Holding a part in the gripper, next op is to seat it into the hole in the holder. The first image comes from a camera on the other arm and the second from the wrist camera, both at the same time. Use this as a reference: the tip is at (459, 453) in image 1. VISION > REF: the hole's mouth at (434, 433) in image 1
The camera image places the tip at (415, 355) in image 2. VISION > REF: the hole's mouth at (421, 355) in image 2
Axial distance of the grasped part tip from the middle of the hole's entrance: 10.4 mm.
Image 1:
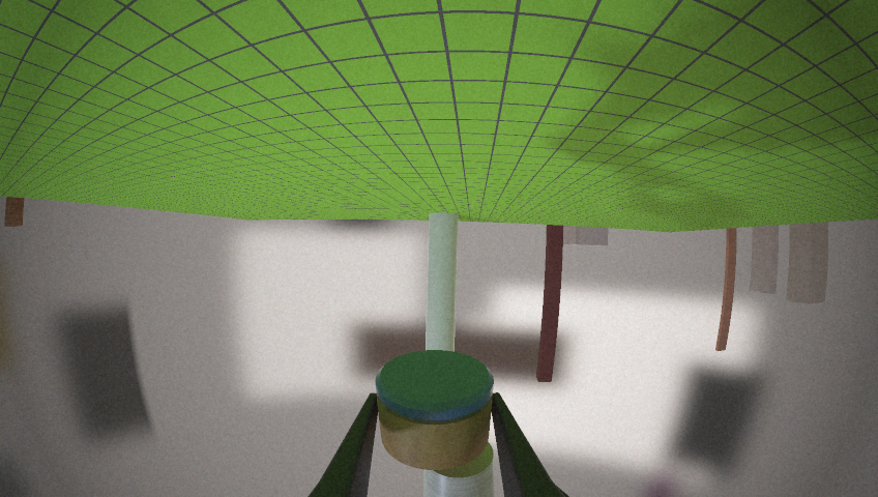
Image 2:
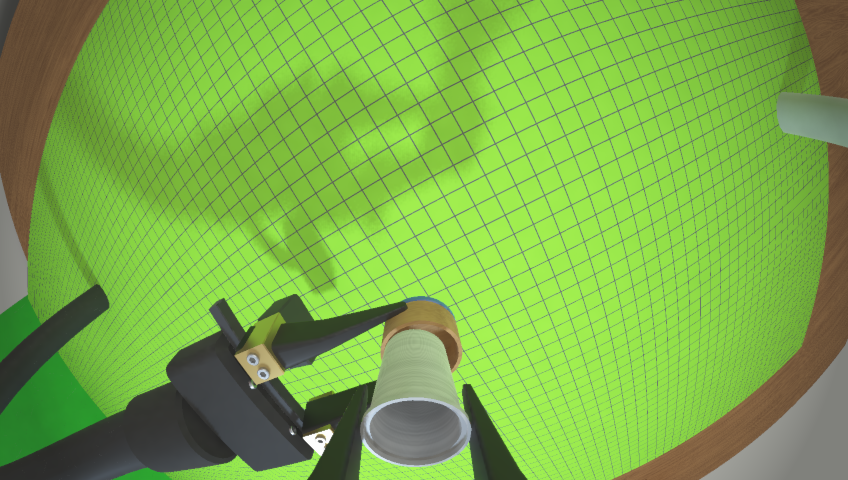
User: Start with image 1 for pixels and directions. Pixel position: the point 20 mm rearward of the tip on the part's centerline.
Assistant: (459, 487)
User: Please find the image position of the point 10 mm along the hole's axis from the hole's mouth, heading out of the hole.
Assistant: (435, 453)
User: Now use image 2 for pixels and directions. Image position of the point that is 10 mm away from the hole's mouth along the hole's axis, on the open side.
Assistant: (422, 369)
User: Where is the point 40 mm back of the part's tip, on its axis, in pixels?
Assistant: (415, 431)
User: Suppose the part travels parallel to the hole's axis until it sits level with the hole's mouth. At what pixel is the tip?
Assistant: (414, 340)
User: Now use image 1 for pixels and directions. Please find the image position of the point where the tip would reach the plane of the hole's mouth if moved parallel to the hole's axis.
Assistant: (459, 431)
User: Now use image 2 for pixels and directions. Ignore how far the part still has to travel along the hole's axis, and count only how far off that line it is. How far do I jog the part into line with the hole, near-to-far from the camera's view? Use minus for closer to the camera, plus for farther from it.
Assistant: +8 mm
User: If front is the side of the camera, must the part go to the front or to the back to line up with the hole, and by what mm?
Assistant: To the back, 8 mm.
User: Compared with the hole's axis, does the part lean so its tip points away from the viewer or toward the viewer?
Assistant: away
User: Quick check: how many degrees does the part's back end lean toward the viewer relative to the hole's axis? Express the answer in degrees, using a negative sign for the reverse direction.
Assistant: 3
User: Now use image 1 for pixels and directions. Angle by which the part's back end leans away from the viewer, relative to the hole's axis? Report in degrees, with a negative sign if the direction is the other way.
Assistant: 1
